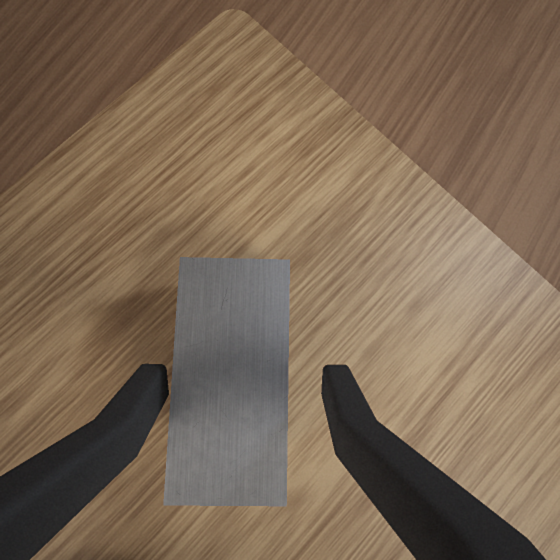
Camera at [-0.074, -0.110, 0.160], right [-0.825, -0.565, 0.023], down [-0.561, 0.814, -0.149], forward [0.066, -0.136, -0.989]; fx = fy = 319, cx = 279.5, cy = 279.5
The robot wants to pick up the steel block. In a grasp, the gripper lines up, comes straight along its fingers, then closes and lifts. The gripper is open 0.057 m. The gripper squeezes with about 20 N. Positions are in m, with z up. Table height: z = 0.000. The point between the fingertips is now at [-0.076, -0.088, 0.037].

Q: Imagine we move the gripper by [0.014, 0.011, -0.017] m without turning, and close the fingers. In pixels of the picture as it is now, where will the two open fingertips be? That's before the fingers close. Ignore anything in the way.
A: [138, 378] and [274, 378]

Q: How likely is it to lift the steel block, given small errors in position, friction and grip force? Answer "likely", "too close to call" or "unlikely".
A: unlikely
